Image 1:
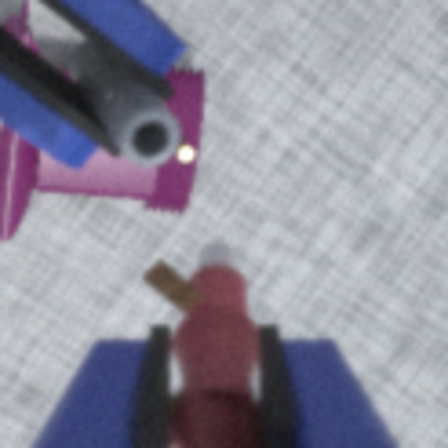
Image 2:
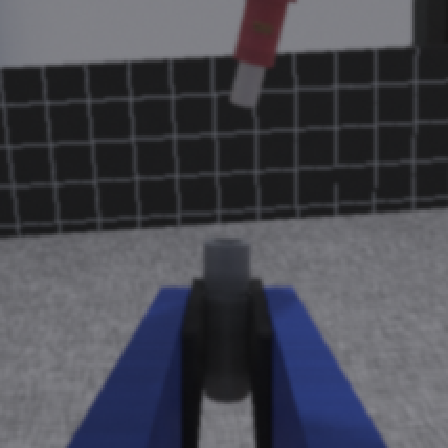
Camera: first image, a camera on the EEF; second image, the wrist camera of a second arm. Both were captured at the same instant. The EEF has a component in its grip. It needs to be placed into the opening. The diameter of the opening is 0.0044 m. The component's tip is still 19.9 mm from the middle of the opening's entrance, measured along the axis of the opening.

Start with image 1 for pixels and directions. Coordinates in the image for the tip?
(216, 257)
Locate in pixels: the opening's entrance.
(151, 139)
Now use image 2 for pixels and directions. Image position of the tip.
(243, 103)
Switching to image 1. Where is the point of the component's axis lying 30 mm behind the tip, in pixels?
(217, 436)
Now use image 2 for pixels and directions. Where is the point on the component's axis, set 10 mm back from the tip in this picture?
(258, 37)
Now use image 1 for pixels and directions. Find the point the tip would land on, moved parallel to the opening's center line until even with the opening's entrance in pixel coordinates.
(160, 173)
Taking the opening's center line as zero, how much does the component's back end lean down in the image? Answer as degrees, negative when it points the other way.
0
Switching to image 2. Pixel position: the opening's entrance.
(227, 240)
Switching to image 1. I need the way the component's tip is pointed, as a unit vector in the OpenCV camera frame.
[0.00, -0.48, 0.88]
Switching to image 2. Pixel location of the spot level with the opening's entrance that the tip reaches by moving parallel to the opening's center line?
(242, 236)
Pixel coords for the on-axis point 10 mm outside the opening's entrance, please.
(227, 172)
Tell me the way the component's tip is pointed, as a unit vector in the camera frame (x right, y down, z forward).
[-0.22, 0.92, 0.34]
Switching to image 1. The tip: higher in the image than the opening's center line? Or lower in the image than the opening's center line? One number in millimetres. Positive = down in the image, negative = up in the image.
+4.3
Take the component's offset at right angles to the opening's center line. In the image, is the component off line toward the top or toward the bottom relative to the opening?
Toward the bottom
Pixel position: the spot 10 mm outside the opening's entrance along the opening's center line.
(177, 178)
